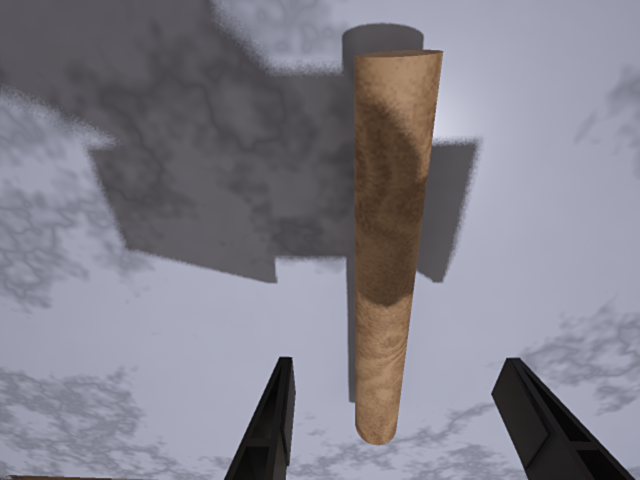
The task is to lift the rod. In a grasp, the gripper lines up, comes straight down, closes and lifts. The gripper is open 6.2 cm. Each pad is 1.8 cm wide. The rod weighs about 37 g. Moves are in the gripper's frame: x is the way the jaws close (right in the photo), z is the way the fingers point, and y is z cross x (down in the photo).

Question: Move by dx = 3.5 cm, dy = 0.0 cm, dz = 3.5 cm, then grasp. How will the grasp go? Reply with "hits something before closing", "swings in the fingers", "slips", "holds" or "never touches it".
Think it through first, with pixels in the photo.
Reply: Open fingertips: [388, 297] and [548, 297]
Their height above the table: 0.7 cm
Way in: a finger hits the rod at [387, 306].
Answer: hits something before closing

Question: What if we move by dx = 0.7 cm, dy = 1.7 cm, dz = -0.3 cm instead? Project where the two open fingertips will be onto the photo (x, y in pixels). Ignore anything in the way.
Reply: [316, 417] and [508, 418]
